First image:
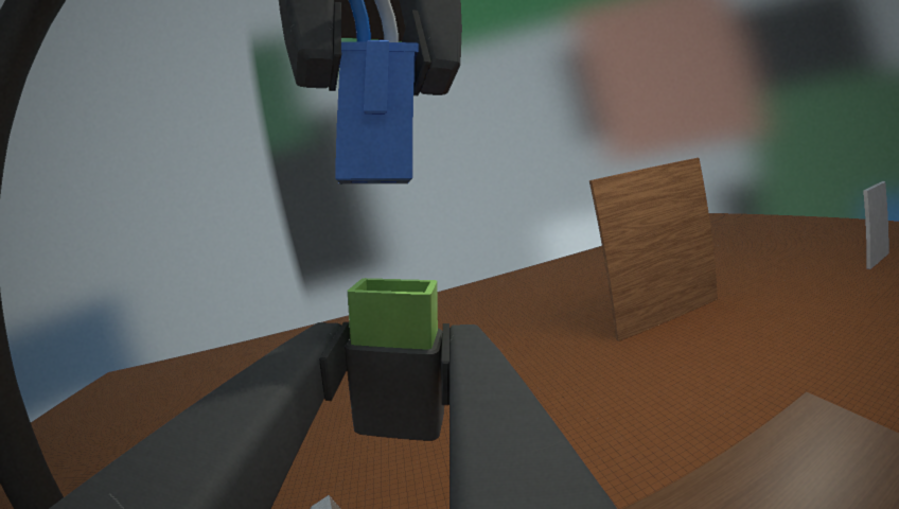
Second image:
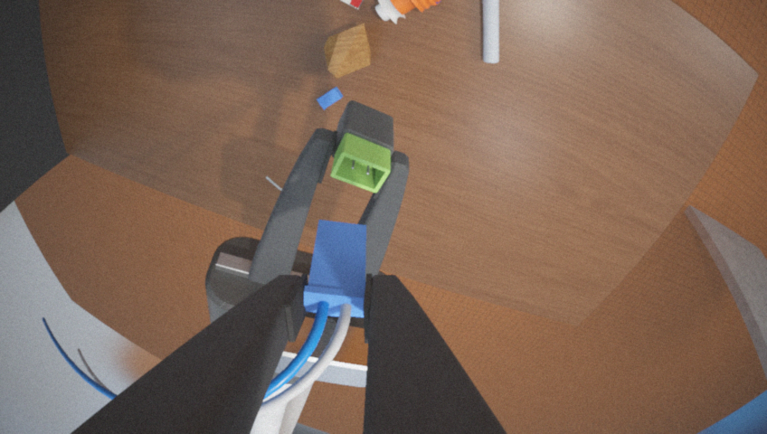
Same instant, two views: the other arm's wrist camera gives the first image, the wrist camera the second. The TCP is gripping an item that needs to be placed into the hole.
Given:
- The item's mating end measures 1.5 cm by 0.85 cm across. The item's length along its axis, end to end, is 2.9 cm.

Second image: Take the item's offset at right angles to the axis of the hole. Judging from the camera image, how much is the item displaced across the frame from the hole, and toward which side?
4.0 mm toward the left
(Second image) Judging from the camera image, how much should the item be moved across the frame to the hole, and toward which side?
4.0 mm toward the right
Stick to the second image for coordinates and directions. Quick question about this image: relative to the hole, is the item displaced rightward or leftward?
It's displaced leftward.
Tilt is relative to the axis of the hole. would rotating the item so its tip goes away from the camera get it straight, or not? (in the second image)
no
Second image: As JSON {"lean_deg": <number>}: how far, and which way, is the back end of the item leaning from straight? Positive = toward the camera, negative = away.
{"lean_deg": 6}
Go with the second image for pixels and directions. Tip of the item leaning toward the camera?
No
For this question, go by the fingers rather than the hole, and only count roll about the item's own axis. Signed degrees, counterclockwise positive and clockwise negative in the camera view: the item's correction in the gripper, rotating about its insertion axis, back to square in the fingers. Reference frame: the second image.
11°
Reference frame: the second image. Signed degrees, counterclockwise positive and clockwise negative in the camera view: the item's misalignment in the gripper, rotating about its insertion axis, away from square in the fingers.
-11°
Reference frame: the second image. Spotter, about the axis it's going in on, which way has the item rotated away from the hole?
Counterclockwise
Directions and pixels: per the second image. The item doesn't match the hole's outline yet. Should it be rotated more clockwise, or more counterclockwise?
It should be rotated more clockwise.
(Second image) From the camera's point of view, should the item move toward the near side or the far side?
Toward the near side.
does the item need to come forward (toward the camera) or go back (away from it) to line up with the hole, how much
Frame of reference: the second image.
forward, 5.8 mm
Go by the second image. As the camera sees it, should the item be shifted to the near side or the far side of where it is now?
the near side
